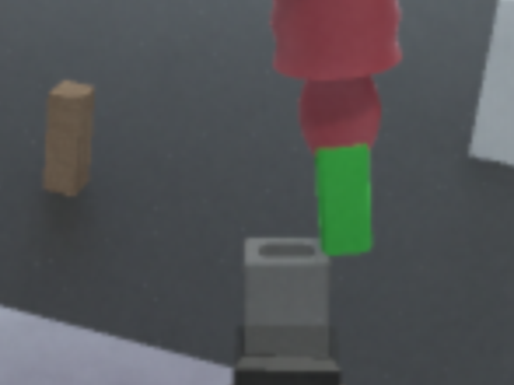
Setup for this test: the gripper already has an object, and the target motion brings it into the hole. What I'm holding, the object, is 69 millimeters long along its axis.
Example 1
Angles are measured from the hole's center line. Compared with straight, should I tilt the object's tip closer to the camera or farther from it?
Closer to the camera.
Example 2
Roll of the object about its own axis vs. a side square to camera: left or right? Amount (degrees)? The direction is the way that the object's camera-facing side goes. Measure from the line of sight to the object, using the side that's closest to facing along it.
Can't tell exactly from this view: somewhere between 17° left and 15° right. A closer look or another angle would help.
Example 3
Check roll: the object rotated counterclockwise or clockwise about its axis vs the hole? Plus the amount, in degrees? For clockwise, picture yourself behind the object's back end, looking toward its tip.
Unclear from this view: probably between 21° clockwise and 11° counterclockwise. I'd look again from closer, or from another side.
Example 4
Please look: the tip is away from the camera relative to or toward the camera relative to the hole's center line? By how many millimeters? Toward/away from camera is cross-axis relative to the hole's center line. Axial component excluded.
Toward, 1 mm
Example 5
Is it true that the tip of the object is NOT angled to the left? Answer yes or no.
yes
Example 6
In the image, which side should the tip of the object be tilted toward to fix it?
Left
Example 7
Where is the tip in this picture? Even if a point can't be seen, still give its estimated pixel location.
[346, 248]
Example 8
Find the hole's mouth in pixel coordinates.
[286, 250]
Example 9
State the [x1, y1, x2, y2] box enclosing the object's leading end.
[320, 240, 372, 255]
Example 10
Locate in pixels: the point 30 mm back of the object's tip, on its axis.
[336, 35]
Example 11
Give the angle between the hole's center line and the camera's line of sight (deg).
61°
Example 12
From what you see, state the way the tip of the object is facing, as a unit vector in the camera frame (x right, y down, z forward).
[0.06, 0.91, 0.40]
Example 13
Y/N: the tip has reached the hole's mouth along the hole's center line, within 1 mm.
Yes
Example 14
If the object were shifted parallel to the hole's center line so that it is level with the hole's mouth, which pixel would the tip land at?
[346, 253]
